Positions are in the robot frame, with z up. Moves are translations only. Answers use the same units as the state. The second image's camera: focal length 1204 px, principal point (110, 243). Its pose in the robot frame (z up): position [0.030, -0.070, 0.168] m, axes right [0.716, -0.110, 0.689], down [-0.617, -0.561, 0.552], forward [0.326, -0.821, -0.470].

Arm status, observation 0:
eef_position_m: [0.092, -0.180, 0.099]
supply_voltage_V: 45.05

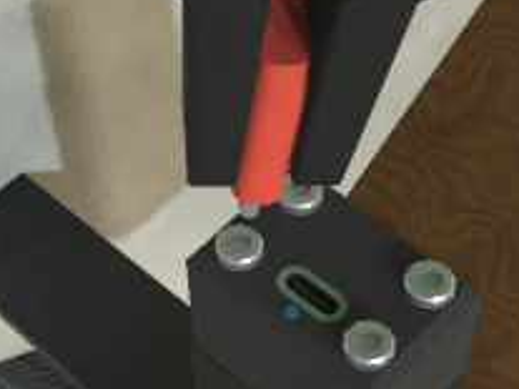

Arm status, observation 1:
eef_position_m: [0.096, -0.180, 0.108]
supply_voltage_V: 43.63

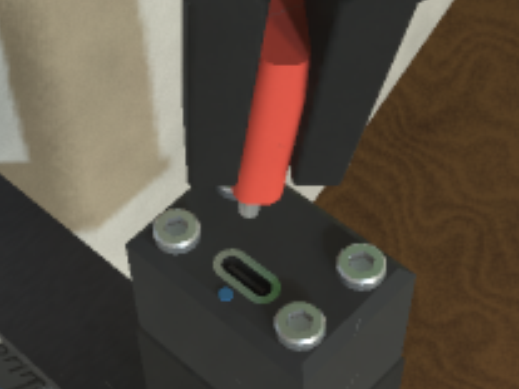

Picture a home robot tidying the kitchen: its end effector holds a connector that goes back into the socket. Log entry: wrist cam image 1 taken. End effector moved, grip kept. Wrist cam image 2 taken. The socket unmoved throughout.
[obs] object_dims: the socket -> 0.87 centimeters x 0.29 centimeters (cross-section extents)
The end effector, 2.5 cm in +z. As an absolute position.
[0.096, -0.180, 0.133]
